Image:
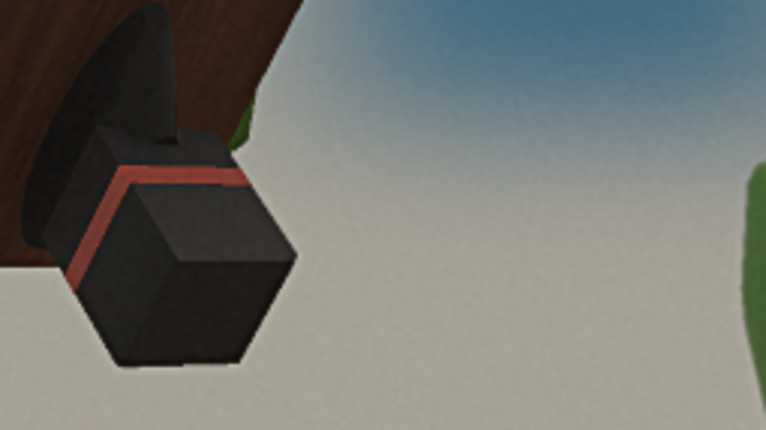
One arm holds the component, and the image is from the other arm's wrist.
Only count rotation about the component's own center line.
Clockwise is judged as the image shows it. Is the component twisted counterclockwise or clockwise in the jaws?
Counterclockwise
